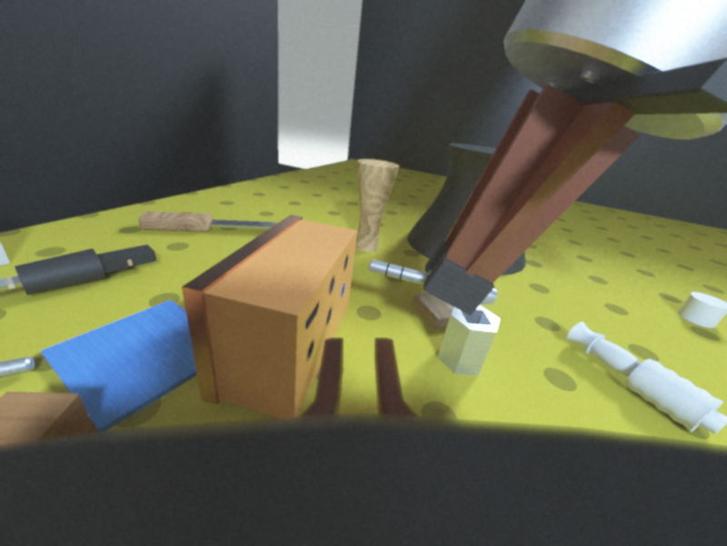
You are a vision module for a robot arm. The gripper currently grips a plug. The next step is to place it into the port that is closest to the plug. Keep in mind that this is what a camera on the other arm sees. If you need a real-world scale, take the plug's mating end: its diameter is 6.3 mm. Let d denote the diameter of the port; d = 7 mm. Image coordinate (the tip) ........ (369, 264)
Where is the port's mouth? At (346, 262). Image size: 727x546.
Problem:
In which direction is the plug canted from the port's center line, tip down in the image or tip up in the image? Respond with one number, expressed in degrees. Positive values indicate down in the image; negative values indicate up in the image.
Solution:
-3
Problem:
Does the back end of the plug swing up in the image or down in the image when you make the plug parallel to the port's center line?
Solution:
Up
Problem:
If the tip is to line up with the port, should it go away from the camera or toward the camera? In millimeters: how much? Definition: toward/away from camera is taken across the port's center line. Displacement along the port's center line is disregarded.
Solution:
Unclear from this view: somewhere between 5.0 mm toward and 7.0 mm away. A closer look or another angle would help.
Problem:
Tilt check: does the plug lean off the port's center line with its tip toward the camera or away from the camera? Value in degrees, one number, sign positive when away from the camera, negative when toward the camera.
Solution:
1
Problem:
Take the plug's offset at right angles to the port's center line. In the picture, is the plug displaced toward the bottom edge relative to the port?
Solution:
No
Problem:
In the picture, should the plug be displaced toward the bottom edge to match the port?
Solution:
Yes
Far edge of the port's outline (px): (347, 262)
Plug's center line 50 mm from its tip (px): (467, 290)
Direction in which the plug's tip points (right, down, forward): [-0.95, -0.25, 0.16]
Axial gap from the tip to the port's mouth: 12.7 mm
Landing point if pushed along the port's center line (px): (346, 260)
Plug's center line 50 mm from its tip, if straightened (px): (467, 285)
